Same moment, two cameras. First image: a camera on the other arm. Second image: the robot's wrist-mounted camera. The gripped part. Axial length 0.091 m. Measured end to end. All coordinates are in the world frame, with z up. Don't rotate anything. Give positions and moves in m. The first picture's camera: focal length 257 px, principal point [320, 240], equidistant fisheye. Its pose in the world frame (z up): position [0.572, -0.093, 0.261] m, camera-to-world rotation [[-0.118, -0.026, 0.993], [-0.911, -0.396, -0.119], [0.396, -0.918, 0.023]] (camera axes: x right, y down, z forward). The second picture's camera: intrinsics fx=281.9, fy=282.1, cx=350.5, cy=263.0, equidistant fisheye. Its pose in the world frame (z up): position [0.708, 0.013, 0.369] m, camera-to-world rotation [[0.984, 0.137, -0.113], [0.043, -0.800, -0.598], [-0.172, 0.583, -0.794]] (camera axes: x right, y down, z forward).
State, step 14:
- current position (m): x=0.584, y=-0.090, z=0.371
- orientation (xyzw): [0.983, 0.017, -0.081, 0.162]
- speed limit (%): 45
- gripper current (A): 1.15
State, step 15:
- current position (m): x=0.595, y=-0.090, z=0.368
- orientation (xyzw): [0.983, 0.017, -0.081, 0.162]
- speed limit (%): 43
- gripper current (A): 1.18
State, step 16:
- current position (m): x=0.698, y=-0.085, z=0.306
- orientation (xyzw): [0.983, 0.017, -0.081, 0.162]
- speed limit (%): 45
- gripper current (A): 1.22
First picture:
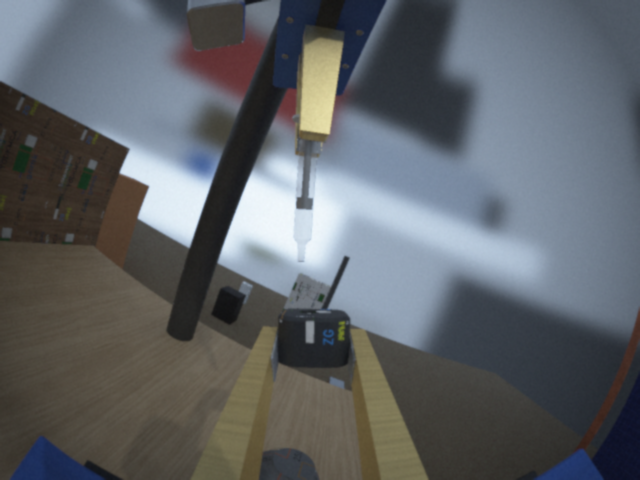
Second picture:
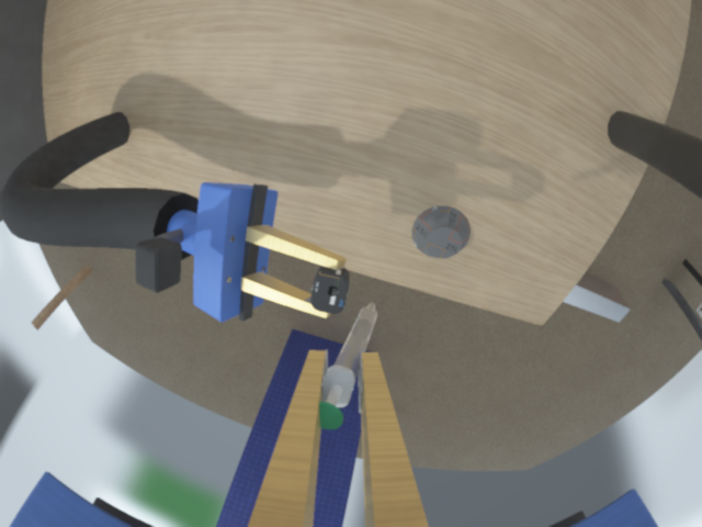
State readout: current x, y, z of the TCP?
x=0.698, y=-0.085, z=0.306

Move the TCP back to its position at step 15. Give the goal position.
x=0.595, y=-0.090, z=0.368
